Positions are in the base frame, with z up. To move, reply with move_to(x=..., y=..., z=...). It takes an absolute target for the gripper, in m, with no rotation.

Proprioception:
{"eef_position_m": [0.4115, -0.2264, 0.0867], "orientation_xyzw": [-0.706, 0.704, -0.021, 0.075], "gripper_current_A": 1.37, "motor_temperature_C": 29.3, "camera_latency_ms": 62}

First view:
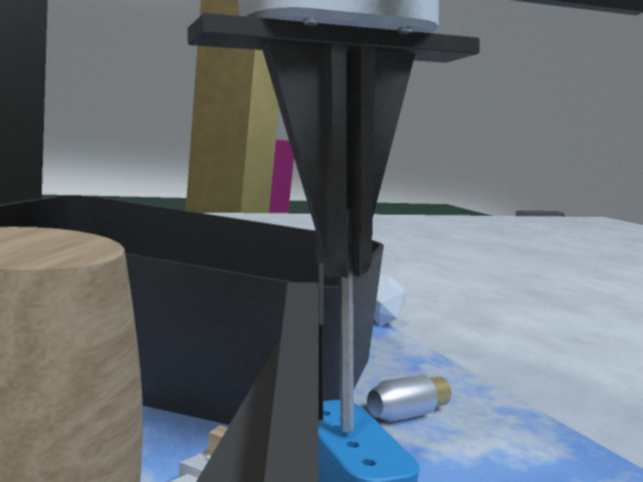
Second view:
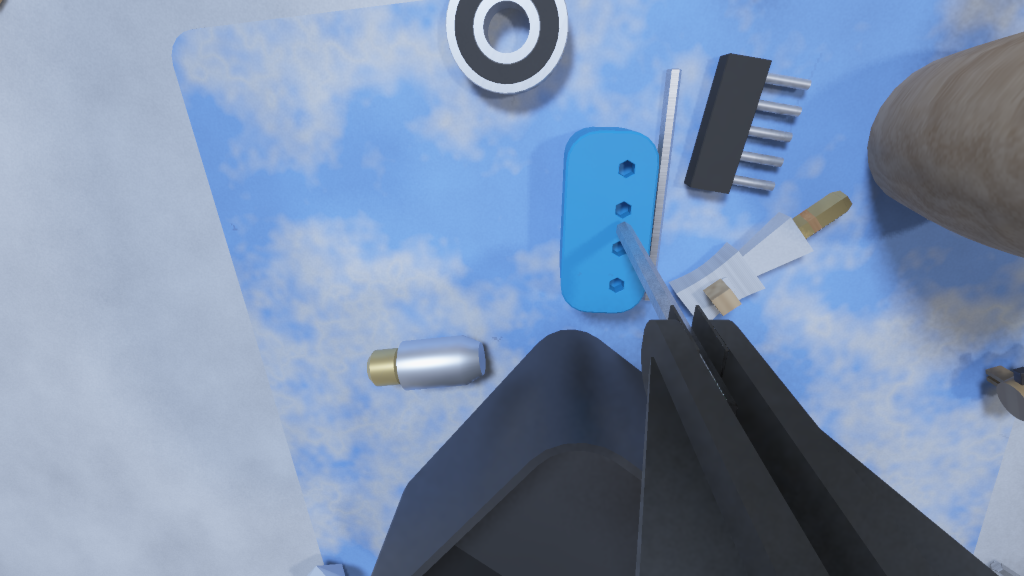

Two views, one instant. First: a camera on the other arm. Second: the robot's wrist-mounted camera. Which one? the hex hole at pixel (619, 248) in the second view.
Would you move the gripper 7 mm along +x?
move_to(x=0.4185, y=-0.2264, z=0.0867)
